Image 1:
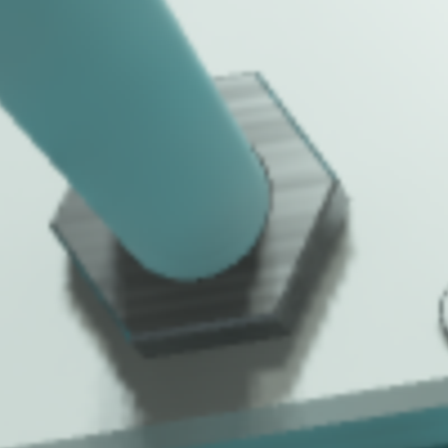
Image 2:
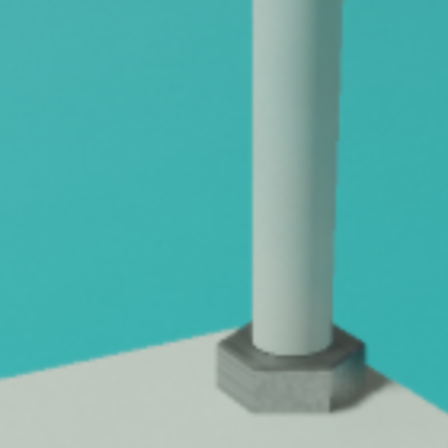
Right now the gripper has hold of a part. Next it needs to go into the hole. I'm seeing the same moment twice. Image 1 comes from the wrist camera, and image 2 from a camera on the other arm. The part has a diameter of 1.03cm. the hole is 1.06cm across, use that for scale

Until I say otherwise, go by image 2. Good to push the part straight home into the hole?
Yes. It's lined up and straight, so push it straight in.
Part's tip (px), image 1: (193, 202)
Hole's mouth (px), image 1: (194, 201)
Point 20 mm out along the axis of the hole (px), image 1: (139, 125)
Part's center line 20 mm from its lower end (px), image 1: (138, 126)
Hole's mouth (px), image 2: (291, 341)
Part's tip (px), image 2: (291, 340)
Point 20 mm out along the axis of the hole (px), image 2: (293, 185)
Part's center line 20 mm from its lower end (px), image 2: (294, 183)
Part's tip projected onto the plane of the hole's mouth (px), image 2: (291, 341)
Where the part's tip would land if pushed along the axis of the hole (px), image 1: (193, 203)

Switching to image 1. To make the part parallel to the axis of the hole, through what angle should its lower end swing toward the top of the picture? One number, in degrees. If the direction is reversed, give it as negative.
-0.1
